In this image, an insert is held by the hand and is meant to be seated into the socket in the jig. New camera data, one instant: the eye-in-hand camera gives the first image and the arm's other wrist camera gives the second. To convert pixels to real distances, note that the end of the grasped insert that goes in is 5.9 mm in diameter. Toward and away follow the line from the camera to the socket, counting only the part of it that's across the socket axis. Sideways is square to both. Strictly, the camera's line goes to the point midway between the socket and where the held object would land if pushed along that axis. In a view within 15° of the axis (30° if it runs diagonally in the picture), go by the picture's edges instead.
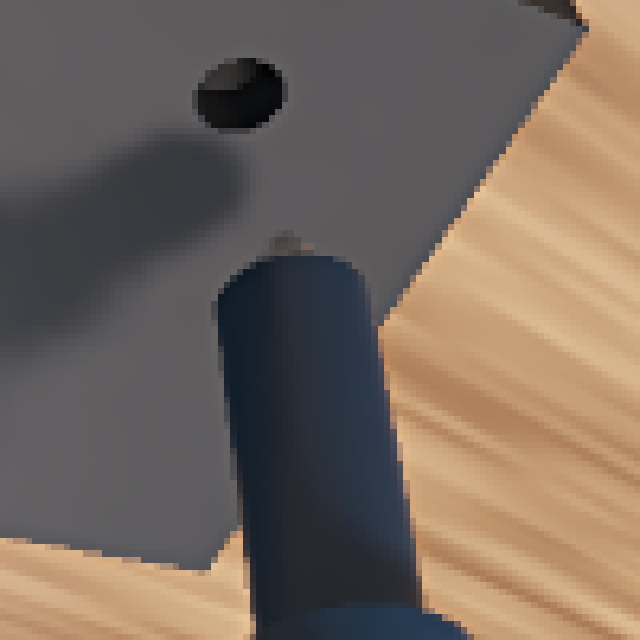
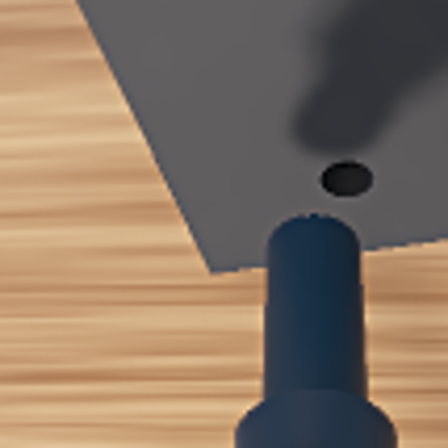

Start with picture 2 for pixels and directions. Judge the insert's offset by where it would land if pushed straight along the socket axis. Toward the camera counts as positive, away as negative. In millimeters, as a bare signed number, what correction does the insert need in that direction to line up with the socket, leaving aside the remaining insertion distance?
-4.3
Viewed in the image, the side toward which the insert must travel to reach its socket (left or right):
Right
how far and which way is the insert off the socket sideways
4.4 mm left
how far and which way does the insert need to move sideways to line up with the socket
4.4 mm right
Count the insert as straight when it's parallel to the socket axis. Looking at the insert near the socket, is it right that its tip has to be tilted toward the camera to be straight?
Yes
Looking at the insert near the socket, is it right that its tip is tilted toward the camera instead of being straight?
No
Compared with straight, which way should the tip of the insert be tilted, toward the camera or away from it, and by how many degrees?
Toward the camera, 10°
